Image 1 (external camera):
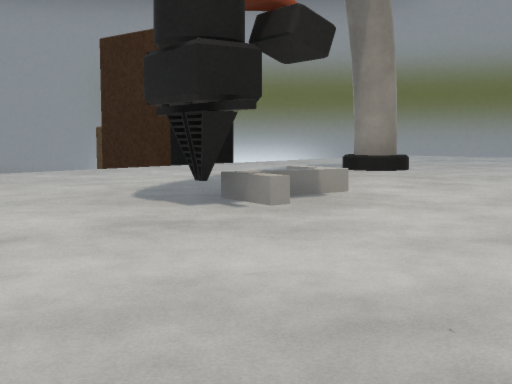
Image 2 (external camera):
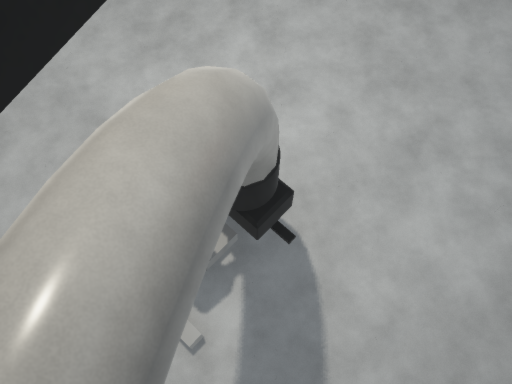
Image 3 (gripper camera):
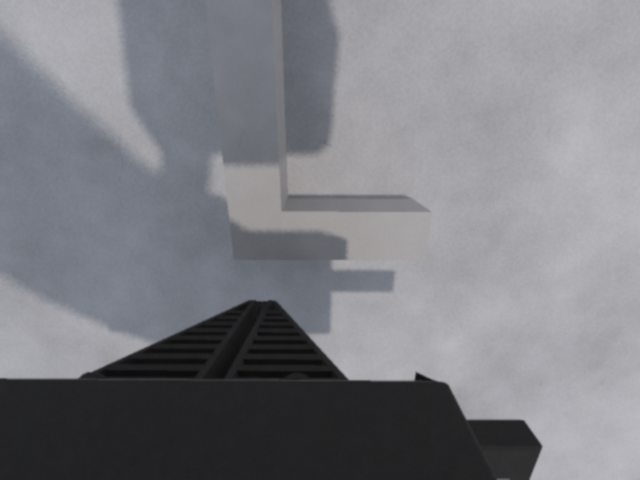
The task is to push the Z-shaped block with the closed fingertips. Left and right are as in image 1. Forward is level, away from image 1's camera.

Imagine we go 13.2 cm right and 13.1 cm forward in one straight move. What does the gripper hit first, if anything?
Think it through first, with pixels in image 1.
Path of the gripper's tip: [201, 180] to [358, 170]
Height above the table: 1.4 cm to 1.4 cm
After 1.8 cm, a finger hits the Z-shaped block at [225, 172].
Answer: The Z-shaped block
